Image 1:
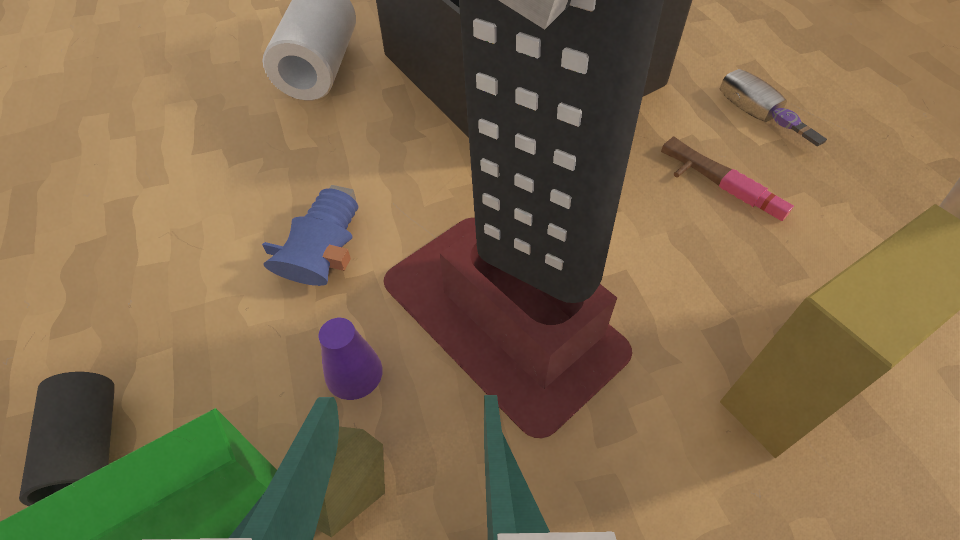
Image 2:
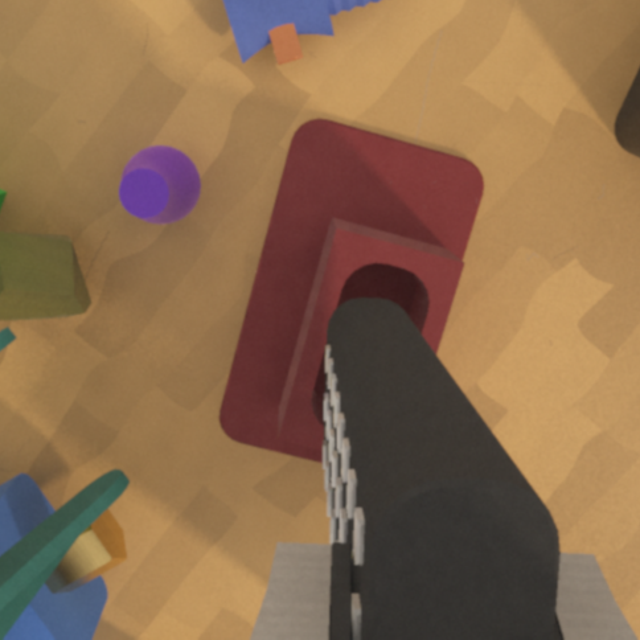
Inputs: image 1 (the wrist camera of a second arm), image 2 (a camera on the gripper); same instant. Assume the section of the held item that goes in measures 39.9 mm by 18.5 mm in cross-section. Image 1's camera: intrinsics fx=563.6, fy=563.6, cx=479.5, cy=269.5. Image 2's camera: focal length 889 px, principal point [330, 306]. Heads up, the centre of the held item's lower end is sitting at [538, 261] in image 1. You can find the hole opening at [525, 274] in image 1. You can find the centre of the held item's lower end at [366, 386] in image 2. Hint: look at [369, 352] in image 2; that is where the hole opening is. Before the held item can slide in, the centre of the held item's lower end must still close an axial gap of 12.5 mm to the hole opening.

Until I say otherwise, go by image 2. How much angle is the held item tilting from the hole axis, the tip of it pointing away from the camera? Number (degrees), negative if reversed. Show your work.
Tip at [366, 386]
50 mm back along its center line: [391, 463]
If it were straight, that would be at [392, 473]
The difference has a component of 9.7 px closer to the camera
At about 5.67 px/mm, that's 9.7 / 5.67 = 1.7 mm
Its tail end leans asin(1.7 / 50) = 2° that way, so its tip points farther from the camera
Final answer: 2
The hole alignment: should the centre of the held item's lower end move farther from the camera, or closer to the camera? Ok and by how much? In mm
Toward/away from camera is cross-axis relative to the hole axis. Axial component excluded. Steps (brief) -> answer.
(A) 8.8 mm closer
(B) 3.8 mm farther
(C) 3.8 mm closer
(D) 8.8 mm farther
Image 2: tip at [366, 386], hole at [369, 352]
Image 1: tip at [538, 261], hole at [525, 274]
Let g be the gap along the axis, d the offset away from image 2's camera, and s the offset to the right in image 2
s ≈ -3.0 mm
In image 2 it looks 6.9 mm out along the axis: 0.27 g + 0.96 d + 0.03 s = 6.9
In image 1 it looks 4.4 mm out along the axis: 0.59 g - 0.11 d + 0.8 s = 4.4
Solving: g = 12.2 mm, d = 3.8 mm
Final answer: C
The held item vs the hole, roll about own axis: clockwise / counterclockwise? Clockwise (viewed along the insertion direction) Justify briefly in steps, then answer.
Across its tip, its midline runs from [327, 385] to [405, 387]
Matched to the hole, that would run from [329, 376] to [404, 396]
So it's rolled about 14° counterclockwise
Final answer: counterclockwise
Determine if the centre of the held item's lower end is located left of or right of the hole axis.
left
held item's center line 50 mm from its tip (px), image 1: [546, 131]
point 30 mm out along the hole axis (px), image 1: [531, 213]
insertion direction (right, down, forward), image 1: [0.01, 0.59, 0.81]
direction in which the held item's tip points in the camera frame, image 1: [0.04, 0.60, 0.80]
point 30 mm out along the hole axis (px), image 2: [383, 390]
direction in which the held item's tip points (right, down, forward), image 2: [-0.04, -0.17, 0.99]
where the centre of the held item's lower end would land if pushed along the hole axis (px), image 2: [362, 371]
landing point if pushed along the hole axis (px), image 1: [535, 284]
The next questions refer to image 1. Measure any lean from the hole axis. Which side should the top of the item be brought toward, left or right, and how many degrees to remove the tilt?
Right, 2°
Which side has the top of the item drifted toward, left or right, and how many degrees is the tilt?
Left, 2°
